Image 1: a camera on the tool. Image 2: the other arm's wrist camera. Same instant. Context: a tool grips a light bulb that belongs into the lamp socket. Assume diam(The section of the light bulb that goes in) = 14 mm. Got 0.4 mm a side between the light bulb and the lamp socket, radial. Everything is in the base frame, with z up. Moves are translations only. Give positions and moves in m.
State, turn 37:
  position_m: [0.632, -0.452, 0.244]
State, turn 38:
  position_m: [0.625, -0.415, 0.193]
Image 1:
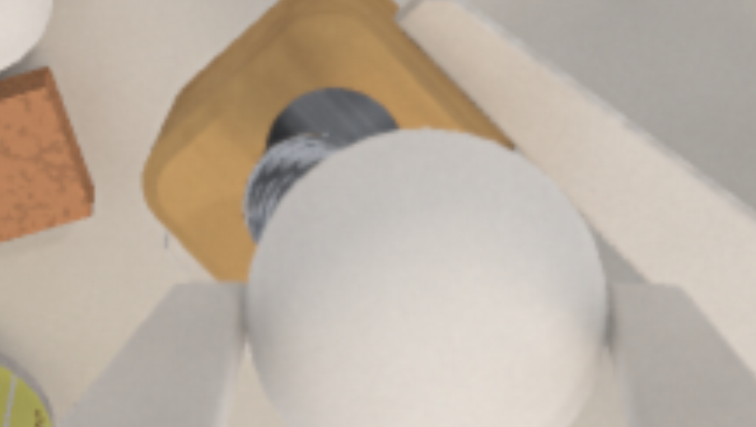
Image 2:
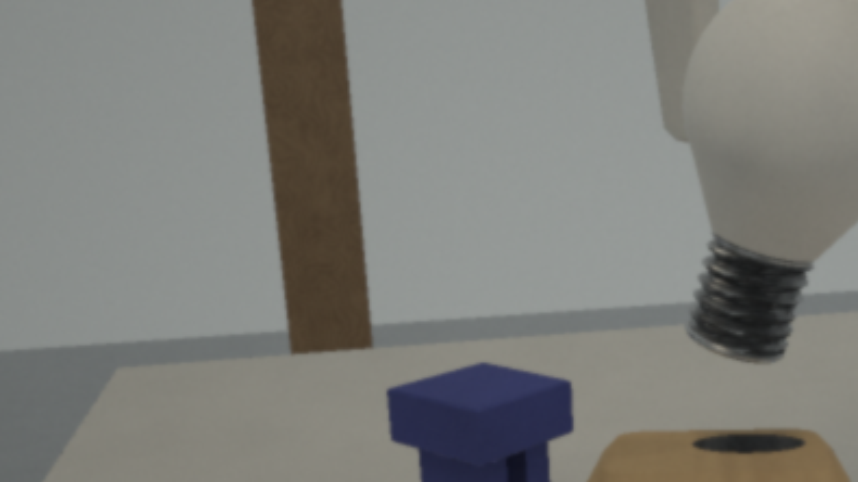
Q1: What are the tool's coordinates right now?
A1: [0.625, -0.415, 0.193]
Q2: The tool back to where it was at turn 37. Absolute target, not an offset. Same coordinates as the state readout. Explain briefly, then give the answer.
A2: Now at [0.625, -0.415, 0.193]
Move by [0.007, -0.037, 0.051]
x: 0.625 + 0.007 = 0.632
y: -0.415 - 0.037 = -0.452
z: 0.193 + 0.051 = 0.244
Answer: [0.632, -0.452, 0.244]
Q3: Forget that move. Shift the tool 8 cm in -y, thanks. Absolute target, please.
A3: [0.625, -0.495, 0.193]
